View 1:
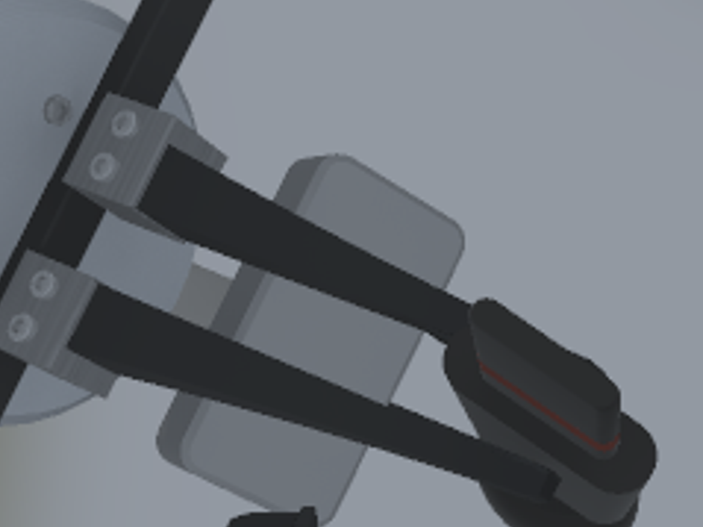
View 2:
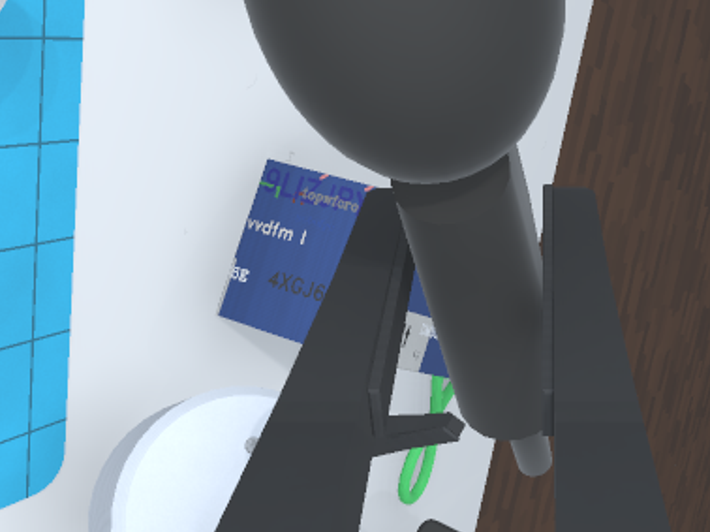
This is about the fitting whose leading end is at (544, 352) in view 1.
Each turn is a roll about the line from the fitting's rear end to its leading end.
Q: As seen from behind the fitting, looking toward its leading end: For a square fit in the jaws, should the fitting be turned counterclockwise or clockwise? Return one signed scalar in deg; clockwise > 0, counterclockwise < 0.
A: 10

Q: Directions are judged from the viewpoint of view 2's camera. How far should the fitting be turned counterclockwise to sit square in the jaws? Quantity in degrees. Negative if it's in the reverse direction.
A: -10

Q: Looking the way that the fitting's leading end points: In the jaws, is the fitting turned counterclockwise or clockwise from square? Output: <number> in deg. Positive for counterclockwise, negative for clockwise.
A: 10

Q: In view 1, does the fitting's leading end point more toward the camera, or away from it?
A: Toward
